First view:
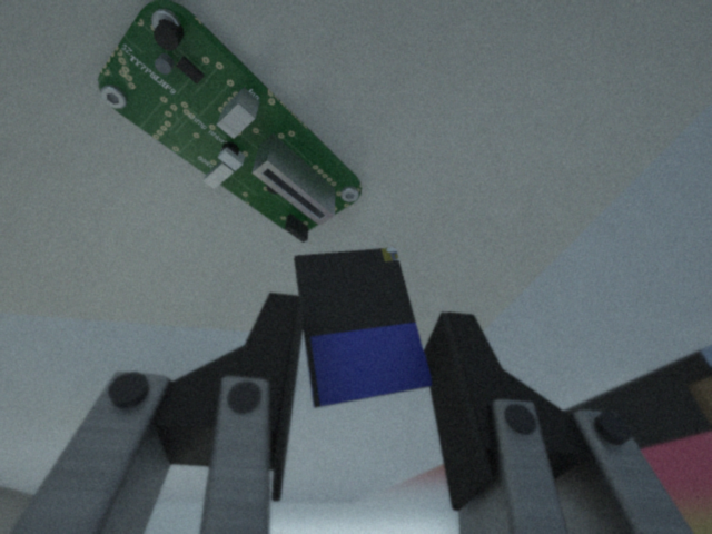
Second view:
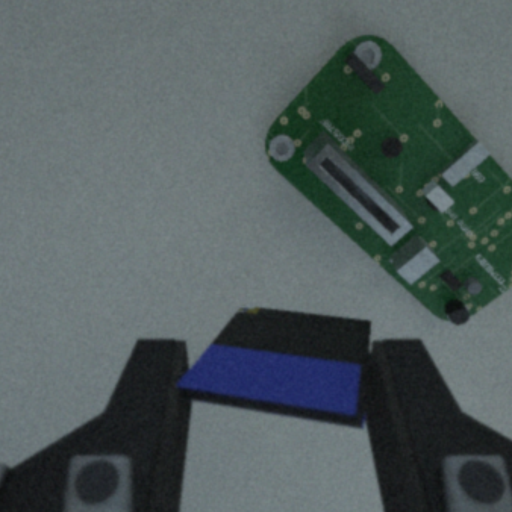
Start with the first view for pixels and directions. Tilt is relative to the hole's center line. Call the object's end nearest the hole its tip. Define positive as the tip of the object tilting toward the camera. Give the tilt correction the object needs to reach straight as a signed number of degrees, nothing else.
-12
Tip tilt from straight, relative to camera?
12° toward the camera.
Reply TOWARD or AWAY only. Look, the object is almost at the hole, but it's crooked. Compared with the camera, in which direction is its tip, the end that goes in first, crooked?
TOWARD
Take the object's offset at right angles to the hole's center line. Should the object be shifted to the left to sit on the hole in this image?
Yes
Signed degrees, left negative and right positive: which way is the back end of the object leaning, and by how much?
+11°
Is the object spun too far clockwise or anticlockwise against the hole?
anticlockwise
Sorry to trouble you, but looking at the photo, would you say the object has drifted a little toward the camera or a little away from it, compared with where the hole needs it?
toward
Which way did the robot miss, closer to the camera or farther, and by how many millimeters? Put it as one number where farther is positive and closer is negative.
-12.2 mm
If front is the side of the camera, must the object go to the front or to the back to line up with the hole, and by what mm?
To the back, 12.2 mm.
